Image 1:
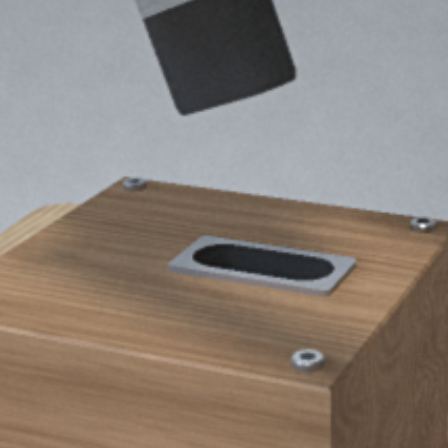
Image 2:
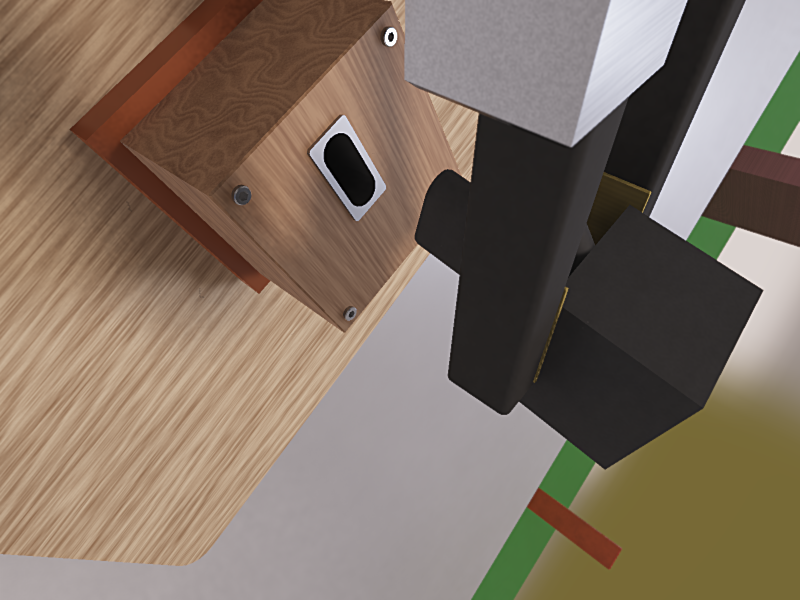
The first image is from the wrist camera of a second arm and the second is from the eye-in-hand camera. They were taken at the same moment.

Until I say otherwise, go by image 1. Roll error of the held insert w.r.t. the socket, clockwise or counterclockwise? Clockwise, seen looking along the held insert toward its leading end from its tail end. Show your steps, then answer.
Across its leading end, its midline runs from (216, 107) to (258, 88)
Matched to the socket, that would run from (224, 104) to (249, 91)
So it's rolled about 21° clockwise
Answer: clockwise

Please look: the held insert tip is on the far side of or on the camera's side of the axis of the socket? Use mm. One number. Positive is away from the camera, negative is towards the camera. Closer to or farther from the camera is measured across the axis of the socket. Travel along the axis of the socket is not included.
-0.1

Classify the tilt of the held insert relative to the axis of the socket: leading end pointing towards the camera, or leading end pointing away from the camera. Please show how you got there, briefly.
If it were straight, the held insert would be seen about 74° from end-on
It's seen about 86° from end-on
Its tail end leans 86 - 74 = 12° away from the camera, so its leading end points towards the camera
Answer: towards

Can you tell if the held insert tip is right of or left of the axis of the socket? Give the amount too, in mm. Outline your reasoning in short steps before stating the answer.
Leading end at (237, 97), socket at (262, 261)
Gap along the axis ≈ 26.7 mm
Pushed straight in, it lands at (242, 262)
Its miss has a component of 20.1 px left
Scale that way ≈ 6.18 px/mm
Offset = 20.1 / 6.18 = 3.3 mm
Answer: 3.3 mm left

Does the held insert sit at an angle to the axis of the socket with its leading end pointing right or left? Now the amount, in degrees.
19° right

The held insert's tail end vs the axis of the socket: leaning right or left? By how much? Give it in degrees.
19° left

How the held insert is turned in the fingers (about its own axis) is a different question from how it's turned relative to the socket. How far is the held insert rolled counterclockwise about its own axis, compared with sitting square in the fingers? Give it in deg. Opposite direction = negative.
0
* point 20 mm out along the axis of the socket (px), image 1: (259, 140)
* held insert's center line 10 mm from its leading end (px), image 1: (213, 32)
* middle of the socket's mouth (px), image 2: (351, 171)
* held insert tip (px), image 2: (431, 206)
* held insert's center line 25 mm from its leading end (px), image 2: (515, 266)
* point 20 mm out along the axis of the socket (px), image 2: (403, 194)
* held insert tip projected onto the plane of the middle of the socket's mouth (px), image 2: (359, 175)

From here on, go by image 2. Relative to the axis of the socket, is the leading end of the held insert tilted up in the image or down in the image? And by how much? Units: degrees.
11° up

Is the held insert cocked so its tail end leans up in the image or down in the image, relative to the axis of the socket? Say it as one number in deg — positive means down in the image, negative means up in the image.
11
